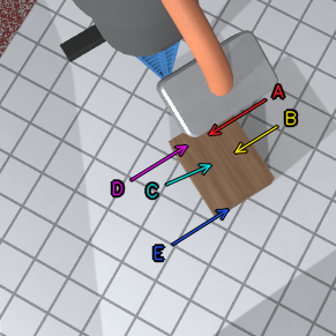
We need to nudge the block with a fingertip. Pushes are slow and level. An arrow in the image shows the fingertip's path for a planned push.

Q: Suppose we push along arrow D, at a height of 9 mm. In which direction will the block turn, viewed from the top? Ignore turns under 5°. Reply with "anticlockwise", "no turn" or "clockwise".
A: clockwise
